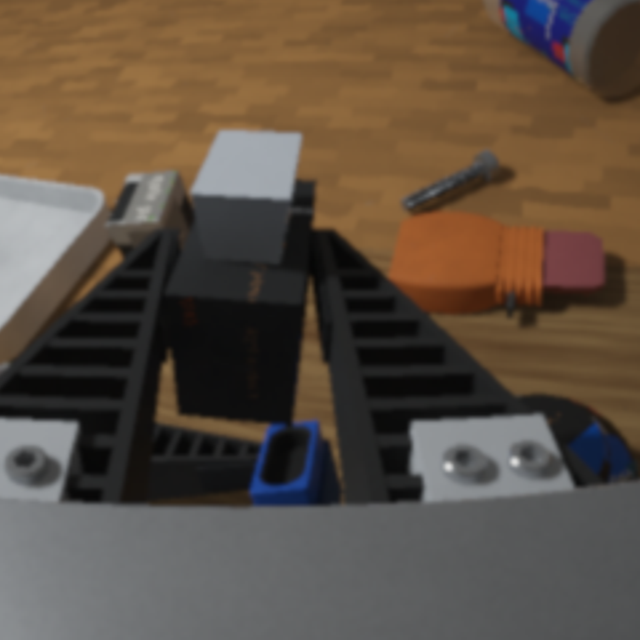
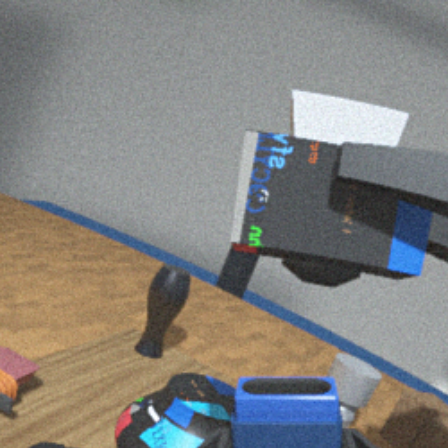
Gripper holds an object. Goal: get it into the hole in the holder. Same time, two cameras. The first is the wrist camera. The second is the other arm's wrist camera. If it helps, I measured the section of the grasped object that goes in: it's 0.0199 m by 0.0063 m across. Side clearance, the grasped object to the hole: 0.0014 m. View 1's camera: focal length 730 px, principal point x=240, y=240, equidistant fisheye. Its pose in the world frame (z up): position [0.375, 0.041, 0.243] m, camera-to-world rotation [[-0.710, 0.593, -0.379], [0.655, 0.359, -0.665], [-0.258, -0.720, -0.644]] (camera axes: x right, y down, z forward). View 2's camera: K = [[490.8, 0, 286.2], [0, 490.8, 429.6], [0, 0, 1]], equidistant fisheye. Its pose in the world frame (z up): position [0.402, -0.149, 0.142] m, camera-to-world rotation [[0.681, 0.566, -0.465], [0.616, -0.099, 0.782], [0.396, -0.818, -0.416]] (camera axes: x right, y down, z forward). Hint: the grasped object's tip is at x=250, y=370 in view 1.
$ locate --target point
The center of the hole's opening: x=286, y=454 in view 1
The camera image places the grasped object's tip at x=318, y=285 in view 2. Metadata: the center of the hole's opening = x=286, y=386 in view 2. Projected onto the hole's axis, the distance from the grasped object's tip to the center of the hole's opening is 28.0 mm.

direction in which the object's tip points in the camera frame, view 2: [-0.16, 0.96, 0.23]
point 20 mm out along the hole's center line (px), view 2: x=286, y=315
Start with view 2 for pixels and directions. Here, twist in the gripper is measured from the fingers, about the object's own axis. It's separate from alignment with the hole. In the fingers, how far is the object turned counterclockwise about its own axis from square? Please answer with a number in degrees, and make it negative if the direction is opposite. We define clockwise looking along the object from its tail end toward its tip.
-8
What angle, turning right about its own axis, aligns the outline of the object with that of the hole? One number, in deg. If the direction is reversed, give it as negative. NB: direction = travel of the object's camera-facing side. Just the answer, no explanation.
-1
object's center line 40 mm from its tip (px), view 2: x=342, y=136
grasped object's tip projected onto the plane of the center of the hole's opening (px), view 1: x=281, y=474
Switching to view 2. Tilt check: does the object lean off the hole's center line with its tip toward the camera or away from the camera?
toward
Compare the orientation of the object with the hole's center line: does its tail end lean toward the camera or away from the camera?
away
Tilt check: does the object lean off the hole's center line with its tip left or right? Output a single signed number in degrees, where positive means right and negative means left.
-9
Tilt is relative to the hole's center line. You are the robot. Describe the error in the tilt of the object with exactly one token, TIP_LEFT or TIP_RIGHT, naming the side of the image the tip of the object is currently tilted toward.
TIP_LEFT
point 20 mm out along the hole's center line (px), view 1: x=265, y=382
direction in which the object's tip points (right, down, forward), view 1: [0.01, 0.87, 0.49]
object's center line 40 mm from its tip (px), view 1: x=251, y=197
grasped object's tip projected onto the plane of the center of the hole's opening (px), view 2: x=316, y=386
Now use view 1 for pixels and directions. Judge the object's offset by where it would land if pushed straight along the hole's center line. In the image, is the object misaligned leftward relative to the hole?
Yes
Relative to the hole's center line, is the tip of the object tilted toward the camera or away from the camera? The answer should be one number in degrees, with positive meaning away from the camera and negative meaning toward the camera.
14
